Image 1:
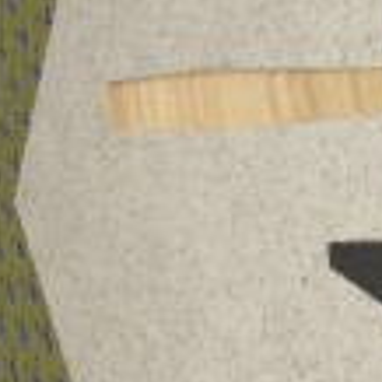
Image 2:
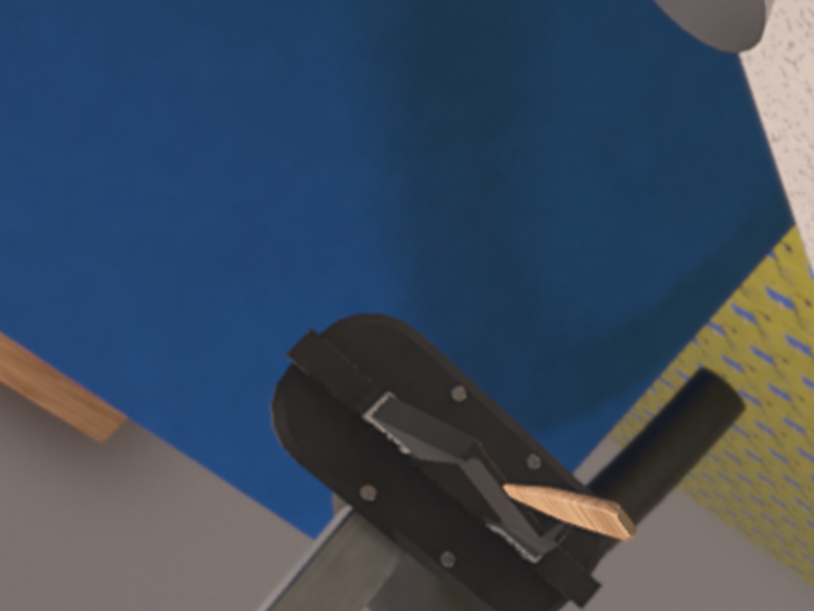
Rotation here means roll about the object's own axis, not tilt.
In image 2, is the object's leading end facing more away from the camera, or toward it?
toward
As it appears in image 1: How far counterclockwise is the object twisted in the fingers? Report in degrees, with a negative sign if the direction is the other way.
11
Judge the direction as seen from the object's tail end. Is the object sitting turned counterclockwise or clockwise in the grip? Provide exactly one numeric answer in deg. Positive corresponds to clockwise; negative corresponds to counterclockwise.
-11
